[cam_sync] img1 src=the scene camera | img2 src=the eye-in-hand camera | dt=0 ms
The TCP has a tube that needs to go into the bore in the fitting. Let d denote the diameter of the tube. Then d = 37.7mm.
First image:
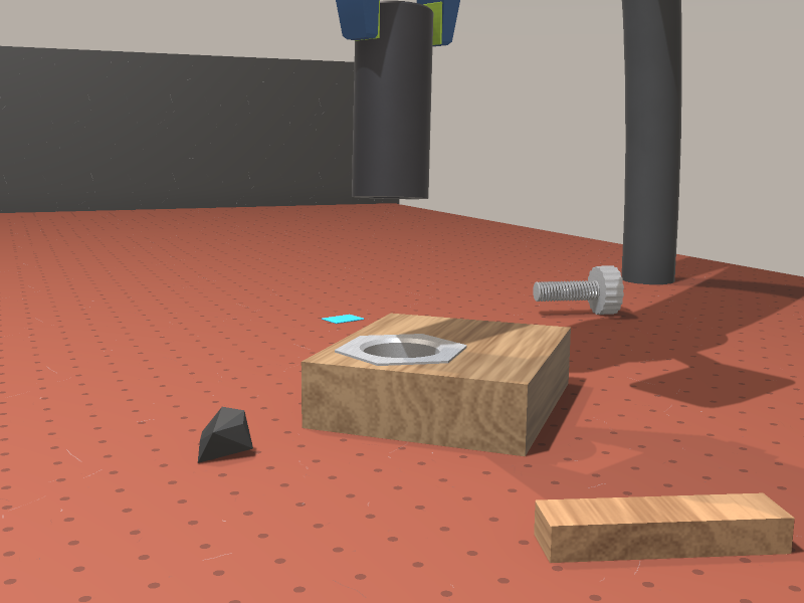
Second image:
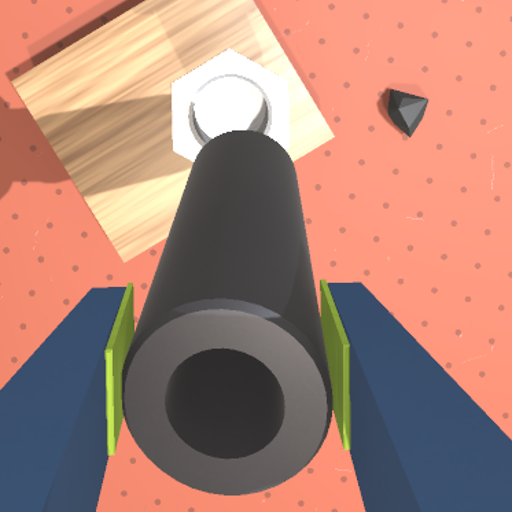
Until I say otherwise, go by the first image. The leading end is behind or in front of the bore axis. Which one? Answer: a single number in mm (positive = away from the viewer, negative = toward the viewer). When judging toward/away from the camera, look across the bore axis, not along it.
2

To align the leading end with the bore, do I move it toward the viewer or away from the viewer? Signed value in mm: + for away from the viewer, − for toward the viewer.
-2

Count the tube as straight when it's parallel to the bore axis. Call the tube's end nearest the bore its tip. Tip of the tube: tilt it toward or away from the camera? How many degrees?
Away, 6°

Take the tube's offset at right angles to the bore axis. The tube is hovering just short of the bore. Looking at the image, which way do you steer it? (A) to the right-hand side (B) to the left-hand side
A

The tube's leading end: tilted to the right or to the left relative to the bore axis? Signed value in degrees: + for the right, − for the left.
-1

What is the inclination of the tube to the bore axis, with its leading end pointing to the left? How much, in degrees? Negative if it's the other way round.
1

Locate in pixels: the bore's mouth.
[401, 347]

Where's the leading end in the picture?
[390, 197]

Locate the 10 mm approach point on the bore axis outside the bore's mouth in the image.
[401, 328]

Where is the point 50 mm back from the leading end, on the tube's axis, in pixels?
[392, 94]

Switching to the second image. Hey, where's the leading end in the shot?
[243, 181]

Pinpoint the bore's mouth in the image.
[230, 116]

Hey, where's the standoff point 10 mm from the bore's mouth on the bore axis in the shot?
[230, 120]

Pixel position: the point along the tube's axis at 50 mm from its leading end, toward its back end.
[236, 266]

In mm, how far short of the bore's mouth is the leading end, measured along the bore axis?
75 mm

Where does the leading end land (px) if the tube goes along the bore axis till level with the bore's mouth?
[237, 127]

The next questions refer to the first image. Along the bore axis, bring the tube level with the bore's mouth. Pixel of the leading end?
[389, 346]
